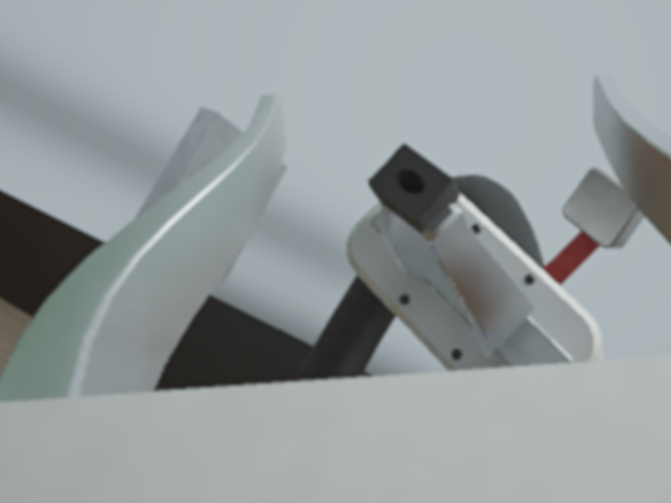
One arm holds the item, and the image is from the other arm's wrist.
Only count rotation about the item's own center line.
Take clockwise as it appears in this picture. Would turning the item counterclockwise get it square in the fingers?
No
